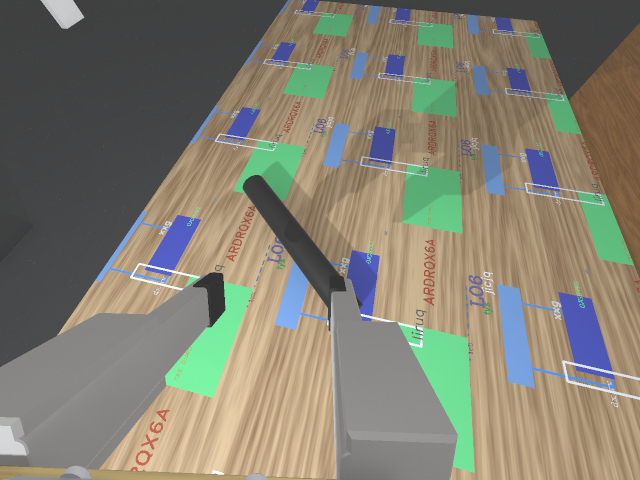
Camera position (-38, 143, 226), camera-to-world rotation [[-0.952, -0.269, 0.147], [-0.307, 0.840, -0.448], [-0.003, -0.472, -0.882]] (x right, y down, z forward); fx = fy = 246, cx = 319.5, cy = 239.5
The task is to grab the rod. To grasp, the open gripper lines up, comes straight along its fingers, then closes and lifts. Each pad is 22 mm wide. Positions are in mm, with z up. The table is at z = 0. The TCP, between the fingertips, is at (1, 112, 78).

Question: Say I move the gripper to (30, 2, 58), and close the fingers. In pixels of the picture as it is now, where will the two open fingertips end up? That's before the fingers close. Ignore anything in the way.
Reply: (261, 175) and (332, 176)

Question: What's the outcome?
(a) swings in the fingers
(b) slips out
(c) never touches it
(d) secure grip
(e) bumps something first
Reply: c

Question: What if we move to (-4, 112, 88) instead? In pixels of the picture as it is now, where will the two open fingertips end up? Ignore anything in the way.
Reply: (226, 289) and (337, 293)

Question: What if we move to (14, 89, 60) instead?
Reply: (232, 264) and (319, 267)
